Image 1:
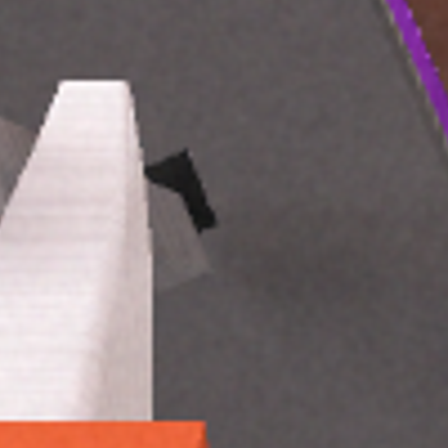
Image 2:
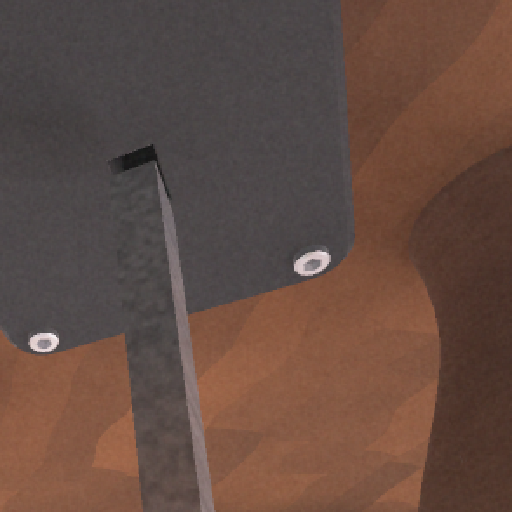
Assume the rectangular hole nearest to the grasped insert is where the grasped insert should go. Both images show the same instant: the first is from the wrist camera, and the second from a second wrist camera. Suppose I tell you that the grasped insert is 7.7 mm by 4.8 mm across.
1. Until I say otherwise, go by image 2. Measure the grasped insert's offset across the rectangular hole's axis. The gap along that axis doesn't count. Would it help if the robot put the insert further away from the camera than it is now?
Yes
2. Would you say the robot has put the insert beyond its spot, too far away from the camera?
No
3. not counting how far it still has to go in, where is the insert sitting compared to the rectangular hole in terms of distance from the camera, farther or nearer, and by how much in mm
nearer, 4.9 mm
